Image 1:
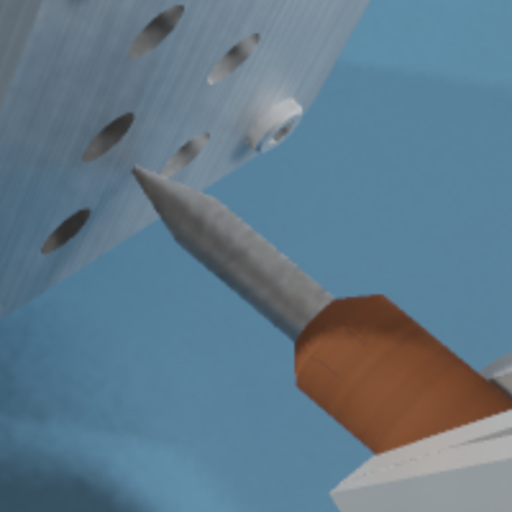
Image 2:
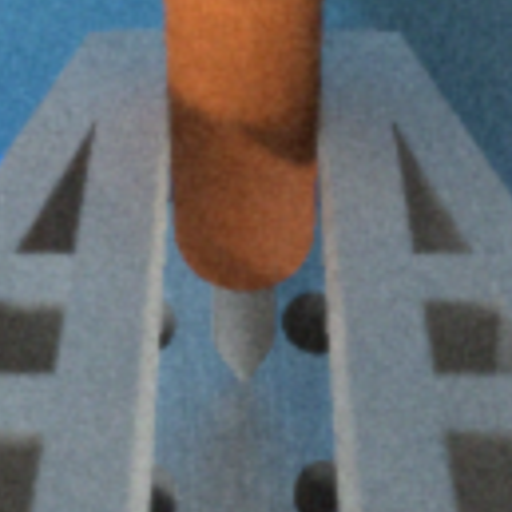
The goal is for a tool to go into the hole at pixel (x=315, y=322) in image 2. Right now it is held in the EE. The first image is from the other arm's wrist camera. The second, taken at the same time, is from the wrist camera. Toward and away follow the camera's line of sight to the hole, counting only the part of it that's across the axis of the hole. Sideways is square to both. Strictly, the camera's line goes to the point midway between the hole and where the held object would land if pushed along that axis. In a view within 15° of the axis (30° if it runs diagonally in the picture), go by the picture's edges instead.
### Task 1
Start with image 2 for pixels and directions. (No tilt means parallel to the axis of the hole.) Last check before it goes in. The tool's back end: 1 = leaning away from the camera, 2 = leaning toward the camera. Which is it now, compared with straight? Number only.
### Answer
2
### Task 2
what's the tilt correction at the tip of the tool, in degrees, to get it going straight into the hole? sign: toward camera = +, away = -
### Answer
+4.5°
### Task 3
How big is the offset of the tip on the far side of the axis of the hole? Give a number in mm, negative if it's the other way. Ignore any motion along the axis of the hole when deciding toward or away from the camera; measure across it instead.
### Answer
-5.0
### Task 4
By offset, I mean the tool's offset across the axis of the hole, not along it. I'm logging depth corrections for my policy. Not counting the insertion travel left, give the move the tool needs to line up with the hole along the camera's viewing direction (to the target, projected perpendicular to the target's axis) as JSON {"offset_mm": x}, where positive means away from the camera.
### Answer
{"offset_mm": 5.0}
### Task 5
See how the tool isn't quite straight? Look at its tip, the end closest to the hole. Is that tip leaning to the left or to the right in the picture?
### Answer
Right
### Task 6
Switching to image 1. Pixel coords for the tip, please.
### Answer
(134, 168)
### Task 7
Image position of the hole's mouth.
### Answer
(65, 231)
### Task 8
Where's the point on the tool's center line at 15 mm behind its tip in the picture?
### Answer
(290, 300)
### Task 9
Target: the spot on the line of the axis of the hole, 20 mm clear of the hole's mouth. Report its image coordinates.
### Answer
(250, 428)
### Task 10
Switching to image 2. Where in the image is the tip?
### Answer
(244, 378)
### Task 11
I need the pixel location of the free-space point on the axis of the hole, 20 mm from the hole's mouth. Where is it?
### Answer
(344, 144)
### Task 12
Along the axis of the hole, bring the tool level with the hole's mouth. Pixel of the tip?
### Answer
(243, 379)
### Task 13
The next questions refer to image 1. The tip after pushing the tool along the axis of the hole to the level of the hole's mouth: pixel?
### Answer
(132, 167)
